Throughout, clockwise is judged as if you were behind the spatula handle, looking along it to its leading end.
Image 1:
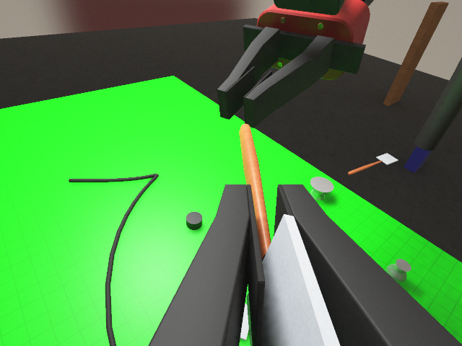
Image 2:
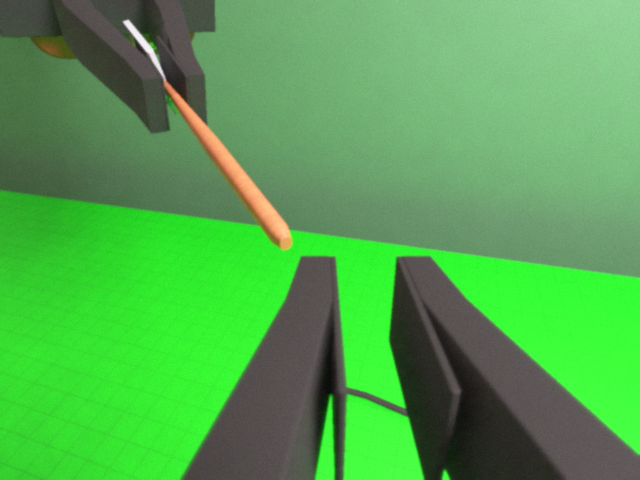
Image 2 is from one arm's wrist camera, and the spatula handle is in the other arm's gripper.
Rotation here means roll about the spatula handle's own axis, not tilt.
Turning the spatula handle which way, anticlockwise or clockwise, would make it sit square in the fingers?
Anticlockwise
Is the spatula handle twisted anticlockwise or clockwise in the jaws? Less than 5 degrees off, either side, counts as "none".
Clockwise
